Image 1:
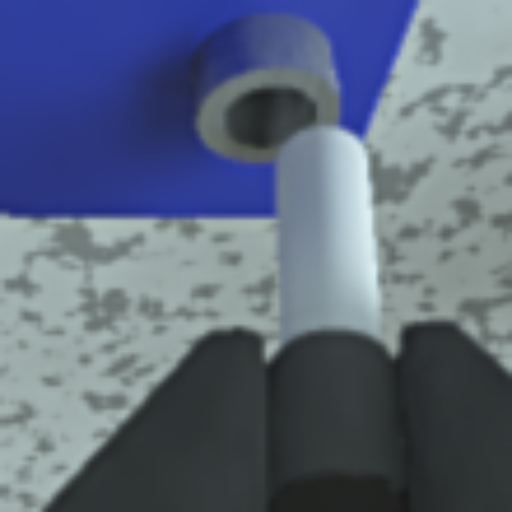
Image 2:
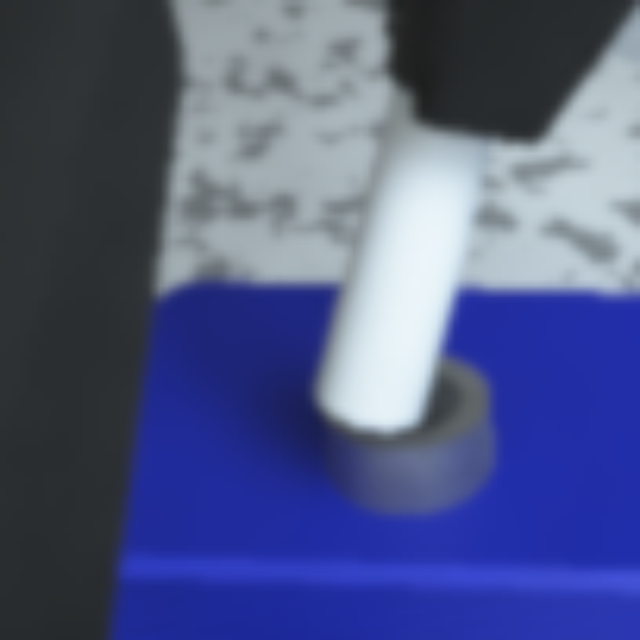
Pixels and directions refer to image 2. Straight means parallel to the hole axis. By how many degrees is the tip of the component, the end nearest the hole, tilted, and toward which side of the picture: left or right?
15.6° to the left
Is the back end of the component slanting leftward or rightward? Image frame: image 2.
It slants rightward.
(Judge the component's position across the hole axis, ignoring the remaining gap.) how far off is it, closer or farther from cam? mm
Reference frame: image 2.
closer, 6.3 mm
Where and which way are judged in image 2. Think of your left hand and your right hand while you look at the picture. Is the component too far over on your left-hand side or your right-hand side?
It's too far over on the left-hand side.
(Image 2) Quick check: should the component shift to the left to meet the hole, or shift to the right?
It should shift to the right.
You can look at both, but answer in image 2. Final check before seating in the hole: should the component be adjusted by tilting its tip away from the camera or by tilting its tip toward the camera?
It should be adjusted by tilting its tip 8.4° away from the camera.
